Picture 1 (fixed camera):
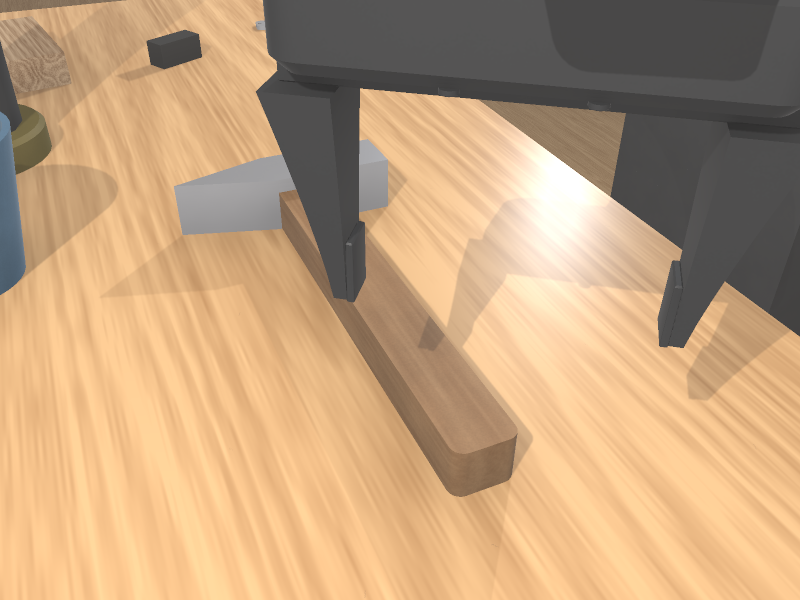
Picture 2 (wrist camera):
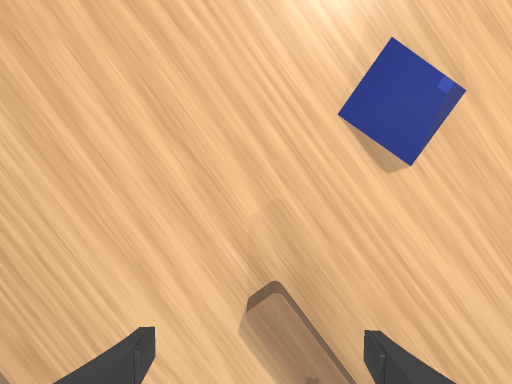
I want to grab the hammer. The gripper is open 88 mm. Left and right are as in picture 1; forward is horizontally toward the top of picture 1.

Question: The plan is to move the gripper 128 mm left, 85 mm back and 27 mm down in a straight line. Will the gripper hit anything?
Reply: No
